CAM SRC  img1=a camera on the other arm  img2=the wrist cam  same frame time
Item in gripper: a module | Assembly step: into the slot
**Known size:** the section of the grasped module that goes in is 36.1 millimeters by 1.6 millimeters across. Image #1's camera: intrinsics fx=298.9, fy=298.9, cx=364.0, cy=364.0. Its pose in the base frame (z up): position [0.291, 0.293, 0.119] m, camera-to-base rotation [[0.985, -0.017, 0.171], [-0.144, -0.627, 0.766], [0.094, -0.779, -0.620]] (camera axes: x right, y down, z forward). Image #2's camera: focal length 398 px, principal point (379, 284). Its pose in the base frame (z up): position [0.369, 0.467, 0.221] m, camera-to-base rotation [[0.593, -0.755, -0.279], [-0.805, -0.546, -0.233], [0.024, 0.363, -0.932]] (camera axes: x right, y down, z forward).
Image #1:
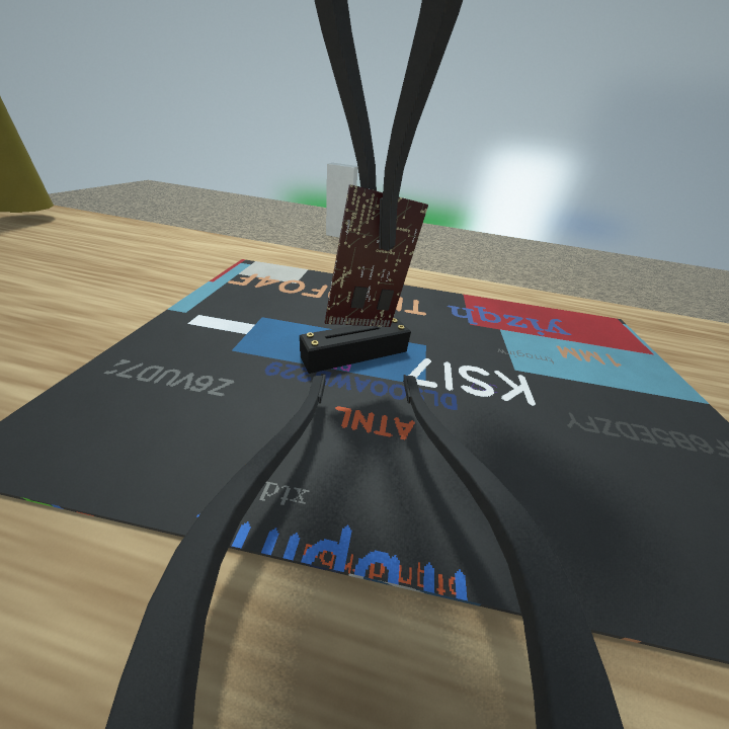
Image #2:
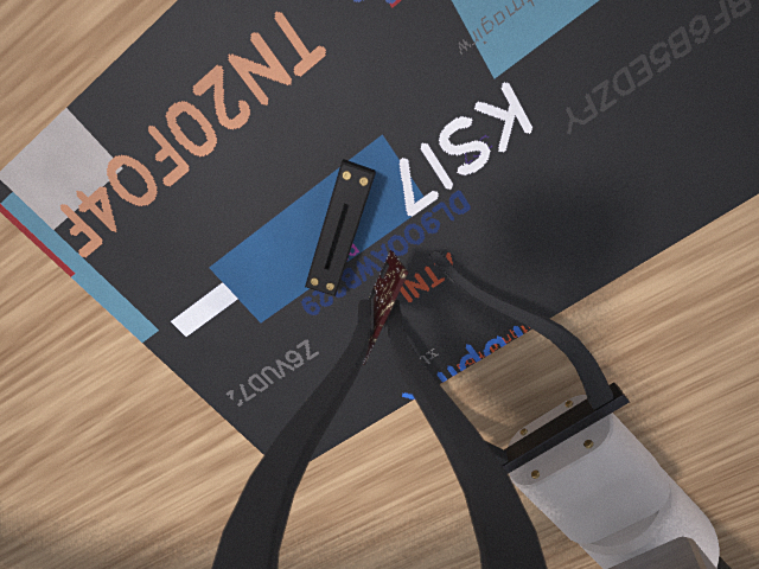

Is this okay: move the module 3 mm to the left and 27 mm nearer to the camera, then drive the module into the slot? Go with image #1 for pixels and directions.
No. That move goes the wrong way. Swing the module's back end 8° to the left and 6° nearer to the camera, pivoting on its tip. Turn it 6° anticlockwise, as seen from its back end. Shift the module 3 mm to the left and 27 mm further from the camera. Then slide it straight in.
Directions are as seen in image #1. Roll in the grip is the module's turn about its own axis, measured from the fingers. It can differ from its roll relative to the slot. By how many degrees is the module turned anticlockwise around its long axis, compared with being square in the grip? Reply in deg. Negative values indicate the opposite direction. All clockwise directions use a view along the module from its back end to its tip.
-24
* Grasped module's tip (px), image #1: (358, 325)
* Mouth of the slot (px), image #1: (353, 332)
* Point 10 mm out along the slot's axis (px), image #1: (354, 318)
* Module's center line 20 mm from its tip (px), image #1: (368, 287)
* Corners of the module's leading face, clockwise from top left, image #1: (324, 322), (389, 325), (390, 327), (325, 324)
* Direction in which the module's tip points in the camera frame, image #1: [-0.23, 0.82, 0.53]
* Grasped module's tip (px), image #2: (376, 284)
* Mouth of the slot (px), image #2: (336, 238)
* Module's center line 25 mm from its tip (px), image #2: (378, 296)
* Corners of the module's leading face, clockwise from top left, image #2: (390, 249), (393, 251), (362, 317), (359, 316)
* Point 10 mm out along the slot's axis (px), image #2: (334, 243)
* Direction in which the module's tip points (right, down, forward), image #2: [-0.05, -0.20, 0.98]
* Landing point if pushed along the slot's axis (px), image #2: (375, 269)
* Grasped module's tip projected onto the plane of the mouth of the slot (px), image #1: (355, 358)
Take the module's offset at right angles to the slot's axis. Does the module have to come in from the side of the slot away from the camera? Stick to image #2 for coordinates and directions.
Yes
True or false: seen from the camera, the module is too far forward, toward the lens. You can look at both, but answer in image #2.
False
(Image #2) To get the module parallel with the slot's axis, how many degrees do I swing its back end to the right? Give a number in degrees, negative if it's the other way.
0
